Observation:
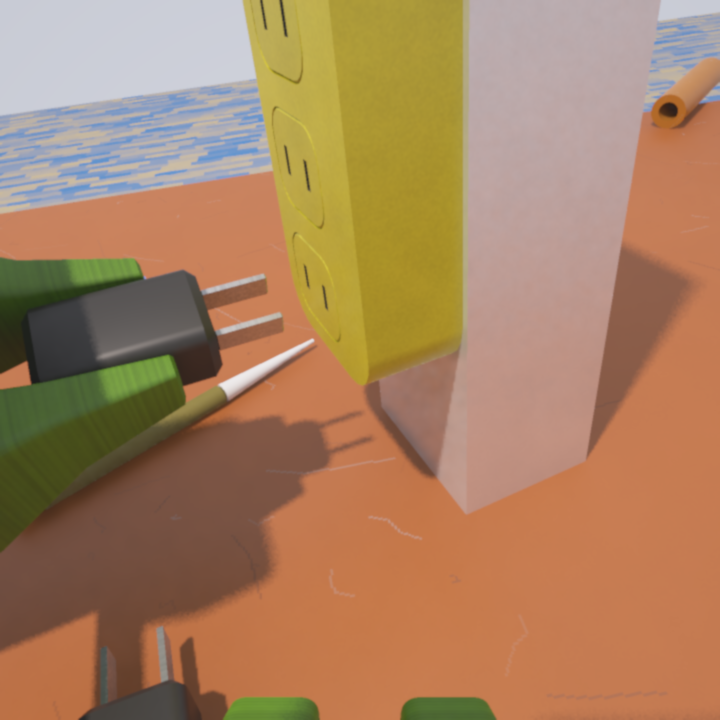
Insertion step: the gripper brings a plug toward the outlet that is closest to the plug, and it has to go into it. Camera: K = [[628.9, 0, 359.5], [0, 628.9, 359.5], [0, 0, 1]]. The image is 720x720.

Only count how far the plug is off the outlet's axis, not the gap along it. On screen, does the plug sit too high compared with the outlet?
No

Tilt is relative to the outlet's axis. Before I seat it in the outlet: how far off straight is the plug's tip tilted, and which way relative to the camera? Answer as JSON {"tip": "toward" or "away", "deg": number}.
{"tip": "toward", "deg": 2}
